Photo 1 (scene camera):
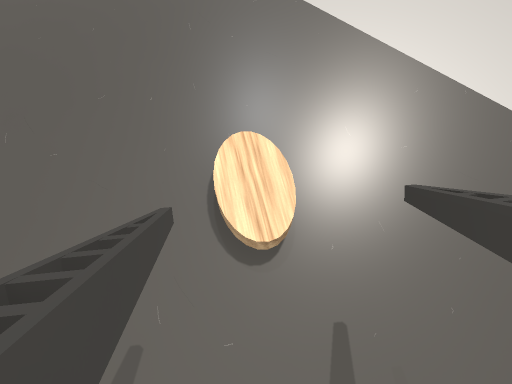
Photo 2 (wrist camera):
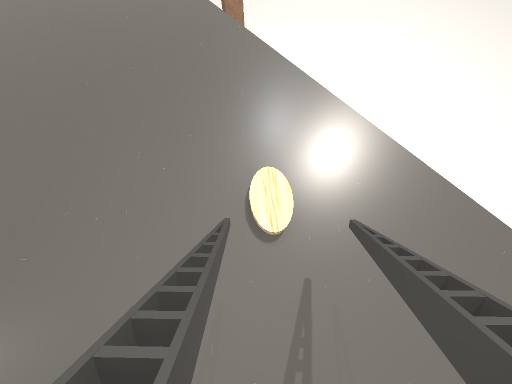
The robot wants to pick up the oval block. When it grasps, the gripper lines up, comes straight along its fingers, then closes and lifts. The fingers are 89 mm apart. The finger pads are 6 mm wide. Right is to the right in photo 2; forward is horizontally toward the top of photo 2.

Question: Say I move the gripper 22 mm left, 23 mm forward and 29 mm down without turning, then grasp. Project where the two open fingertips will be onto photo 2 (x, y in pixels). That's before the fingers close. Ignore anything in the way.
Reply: (211, 205) and (307, 206)

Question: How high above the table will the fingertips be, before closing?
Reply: 27 mm

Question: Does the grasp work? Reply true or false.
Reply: false
